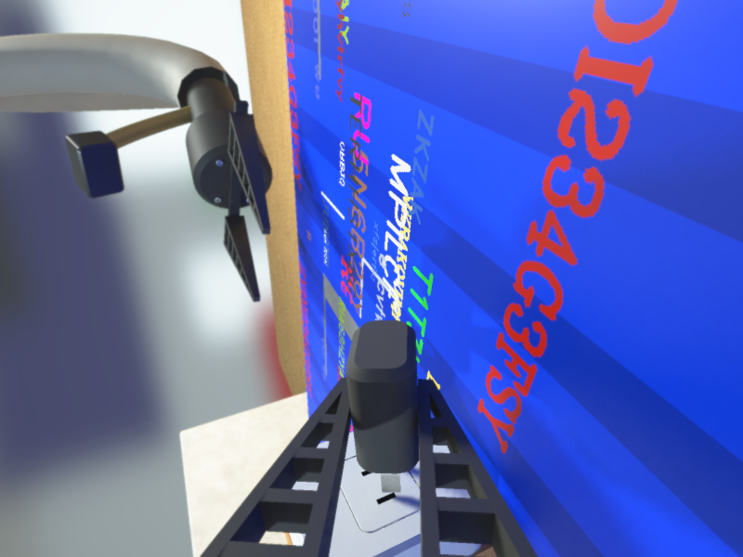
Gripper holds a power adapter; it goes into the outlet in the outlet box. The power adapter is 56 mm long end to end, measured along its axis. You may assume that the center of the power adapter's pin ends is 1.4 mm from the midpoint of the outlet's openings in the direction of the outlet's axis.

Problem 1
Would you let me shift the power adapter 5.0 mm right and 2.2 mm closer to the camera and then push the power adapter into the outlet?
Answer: Not yet. That move goes the wrong way. Twist the power adapter 29.6 degrees counterclockwise, as seen from its tail end. Shift the power adapter 5.0 mm left and 2.2 mm closer to the camera. Then push it straight in.
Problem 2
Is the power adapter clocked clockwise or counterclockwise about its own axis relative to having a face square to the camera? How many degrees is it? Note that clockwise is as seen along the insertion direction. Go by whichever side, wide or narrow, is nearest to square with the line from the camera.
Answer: 6.0 degrees clockwise
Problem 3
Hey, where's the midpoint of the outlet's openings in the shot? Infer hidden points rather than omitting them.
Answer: (378, 484)
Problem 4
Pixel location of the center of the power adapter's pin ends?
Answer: (392, 475)
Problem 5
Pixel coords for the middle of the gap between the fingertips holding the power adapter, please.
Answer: (386, 383)
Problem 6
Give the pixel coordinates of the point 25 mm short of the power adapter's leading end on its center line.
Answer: (388, 421)
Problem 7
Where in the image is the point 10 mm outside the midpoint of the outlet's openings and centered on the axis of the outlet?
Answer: (377, 463)
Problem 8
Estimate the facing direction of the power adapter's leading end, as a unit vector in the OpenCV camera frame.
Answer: [0.07, 0.91, 0.42]
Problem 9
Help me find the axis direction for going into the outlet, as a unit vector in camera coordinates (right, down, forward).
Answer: [0.04, 0.91, 0.40]
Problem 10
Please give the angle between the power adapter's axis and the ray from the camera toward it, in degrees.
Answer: 40.5
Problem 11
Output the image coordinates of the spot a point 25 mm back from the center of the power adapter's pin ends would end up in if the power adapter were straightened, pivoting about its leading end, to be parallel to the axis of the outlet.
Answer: (390, 420)
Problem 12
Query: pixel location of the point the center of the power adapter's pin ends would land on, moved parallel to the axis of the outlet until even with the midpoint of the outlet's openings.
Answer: (392, 478)
